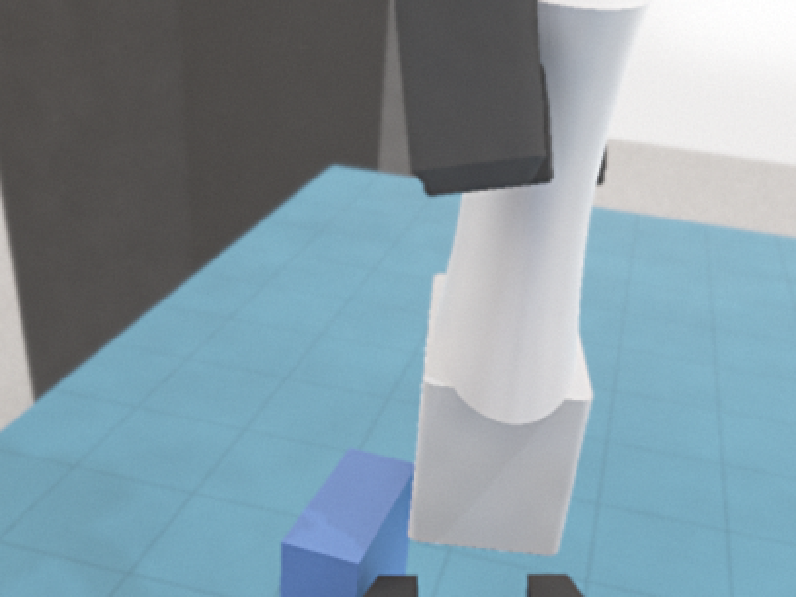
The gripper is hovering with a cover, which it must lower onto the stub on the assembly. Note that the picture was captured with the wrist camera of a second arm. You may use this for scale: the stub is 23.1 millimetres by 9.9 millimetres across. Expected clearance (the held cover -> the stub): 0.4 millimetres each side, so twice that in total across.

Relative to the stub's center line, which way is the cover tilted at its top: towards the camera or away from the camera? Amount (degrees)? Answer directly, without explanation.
0°

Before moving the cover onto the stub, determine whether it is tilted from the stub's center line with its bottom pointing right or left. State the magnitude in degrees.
0°

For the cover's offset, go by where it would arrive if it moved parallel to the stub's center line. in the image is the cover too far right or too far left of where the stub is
too far right

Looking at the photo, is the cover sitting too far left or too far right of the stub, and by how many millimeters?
Too far right, 16.0 mm

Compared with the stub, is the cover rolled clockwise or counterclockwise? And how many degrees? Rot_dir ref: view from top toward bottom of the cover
counterclockwise, 14°

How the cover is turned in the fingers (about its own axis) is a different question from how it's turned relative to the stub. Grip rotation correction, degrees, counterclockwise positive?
-16°

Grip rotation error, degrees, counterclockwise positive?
+16°

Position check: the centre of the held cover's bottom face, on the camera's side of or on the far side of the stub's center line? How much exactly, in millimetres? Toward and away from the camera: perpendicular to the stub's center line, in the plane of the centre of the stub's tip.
far side, 4.2 mm

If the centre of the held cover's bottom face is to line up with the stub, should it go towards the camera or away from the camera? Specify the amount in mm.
towards, 4.2 mm

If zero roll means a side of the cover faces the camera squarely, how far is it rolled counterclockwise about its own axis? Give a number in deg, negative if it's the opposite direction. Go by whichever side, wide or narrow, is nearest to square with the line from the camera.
5
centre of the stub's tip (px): [353, 500]
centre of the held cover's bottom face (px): [481, 476]
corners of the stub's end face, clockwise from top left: [349, 447], [417, 464], [358, 563], [280, 542]
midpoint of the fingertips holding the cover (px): [530, 189]
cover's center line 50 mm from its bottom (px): [546, 60]
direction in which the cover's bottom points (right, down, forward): [-0.08, 0.83, 0.55]
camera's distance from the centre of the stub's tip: 11.8 cm
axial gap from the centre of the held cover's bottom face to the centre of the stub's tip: 3.0 mm
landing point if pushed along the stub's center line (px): [478, 495]
